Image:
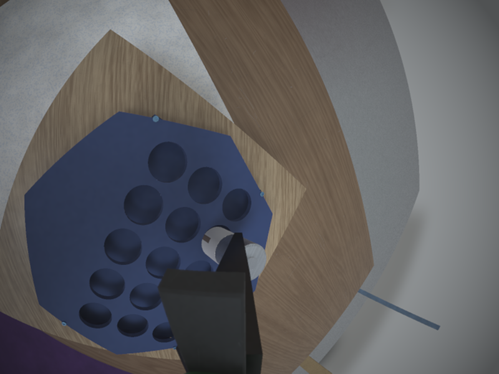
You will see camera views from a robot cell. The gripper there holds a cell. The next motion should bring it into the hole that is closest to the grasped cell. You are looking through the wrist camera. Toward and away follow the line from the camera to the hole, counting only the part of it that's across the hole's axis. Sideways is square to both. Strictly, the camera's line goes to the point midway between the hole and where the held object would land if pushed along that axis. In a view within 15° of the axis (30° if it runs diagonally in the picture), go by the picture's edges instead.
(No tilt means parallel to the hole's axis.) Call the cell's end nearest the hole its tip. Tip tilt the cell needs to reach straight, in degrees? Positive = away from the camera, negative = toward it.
-5°
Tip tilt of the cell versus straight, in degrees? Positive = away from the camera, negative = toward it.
+5°
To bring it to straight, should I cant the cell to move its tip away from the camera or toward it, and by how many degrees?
Tip toward the camera, 5°
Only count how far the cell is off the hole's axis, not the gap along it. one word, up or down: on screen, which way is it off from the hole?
down
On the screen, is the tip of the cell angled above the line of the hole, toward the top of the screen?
No
